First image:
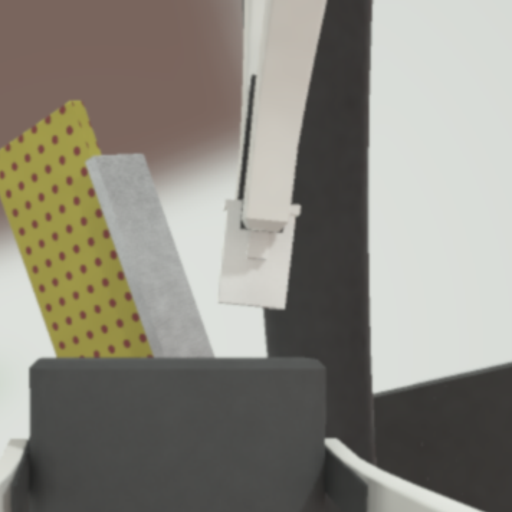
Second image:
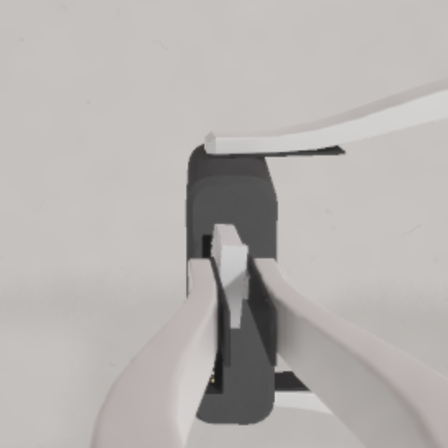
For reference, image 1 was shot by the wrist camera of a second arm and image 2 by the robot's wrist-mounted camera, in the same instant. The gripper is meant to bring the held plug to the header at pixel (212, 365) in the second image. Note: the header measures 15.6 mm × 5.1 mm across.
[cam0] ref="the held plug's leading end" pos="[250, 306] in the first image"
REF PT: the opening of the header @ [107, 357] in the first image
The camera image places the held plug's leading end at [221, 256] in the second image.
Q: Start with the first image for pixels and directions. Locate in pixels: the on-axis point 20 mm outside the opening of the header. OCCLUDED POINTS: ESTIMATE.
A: [107, 270]
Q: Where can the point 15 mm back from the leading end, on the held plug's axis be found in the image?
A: [257, 240]
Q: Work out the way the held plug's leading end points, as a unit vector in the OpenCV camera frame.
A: [-0.10, 0.99, 0.09]
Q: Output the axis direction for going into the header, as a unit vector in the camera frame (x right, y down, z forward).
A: [0.00, 1.00, 0.03]
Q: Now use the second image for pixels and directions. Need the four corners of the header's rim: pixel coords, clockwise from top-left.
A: [202, 335], [223, 335], [223, 394], [202, 393]
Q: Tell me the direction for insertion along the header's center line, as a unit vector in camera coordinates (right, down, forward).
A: [0.07, -0.23, 0.97]
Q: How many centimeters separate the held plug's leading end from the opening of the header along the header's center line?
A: 1.2 cm
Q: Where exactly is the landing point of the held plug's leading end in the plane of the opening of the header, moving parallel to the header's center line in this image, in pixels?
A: [219, 239]
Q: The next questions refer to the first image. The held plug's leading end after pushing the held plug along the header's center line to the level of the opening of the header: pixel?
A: [249, 358]
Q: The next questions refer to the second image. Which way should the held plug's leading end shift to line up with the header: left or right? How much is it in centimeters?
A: left, 0.3 cm
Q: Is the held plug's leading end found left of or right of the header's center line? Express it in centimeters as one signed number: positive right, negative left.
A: 0.3
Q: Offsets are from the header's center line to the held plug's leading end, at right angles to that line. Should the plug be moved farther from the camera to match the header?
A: Yes
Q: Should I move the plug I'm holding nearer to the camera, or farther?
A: I should move it farther.
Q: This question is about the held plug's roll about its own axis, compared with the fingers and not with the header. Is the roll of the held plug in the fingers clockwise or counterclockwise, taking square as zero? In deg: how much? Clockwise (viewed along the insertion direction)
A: clockwise, 6 degrees
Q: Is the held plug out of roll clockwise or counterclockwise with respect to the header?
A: clockwise
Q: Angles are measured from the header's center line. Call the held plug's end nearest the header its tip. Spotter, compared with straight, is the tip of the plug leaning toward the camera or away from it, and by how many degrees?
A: Away from the camera, 5°
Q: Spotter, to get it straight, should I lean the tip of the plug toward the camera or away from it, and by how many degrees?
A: Toward the camera, 5°
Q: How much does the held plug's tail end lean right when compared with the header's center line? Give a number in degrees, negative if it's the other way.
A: 4
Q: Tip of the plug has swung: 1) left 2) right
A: 1
